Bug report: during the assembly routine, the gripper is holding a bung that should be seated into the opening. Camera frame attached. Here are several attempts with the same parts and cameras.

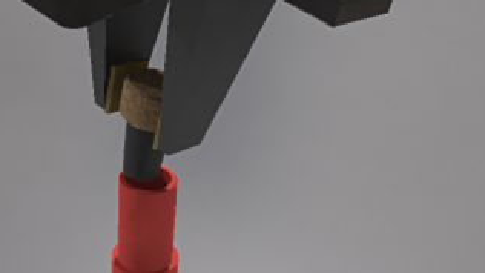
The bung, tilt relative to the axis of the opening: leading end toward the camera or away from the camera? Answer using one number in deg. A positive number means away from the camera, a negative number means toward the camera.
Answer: 2
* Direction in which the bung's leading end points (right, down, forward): [-0.26, 0.79, 0.55]

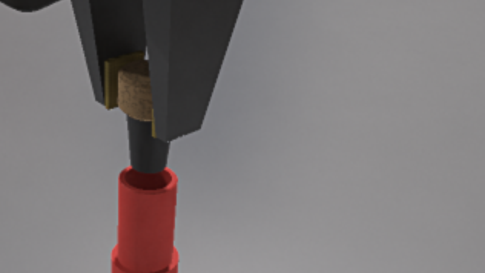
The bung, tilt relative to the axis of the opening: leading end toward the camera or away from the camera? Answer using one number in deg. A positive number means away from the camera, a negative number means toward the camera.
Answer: 0
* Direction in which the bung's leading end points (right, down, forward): [-0.12, 0.82, 0.55]

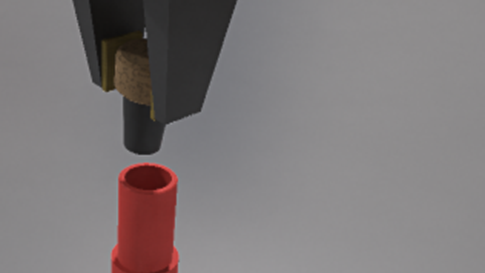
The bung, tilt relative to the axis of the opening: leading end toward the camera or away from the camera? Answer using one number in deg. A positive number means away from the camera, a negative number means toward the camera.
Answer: 5
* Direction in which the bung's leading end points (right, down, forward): [-0.18, 0.77, 0.61]

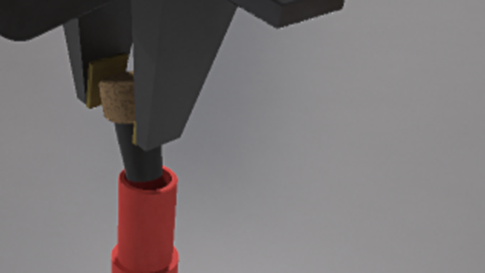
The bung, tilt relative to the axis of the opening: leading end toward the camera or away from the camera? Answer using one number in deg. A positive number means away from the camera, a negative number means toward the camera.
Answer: -12
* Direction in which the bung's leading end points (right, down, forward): [0.07, 0.92, 0.40]
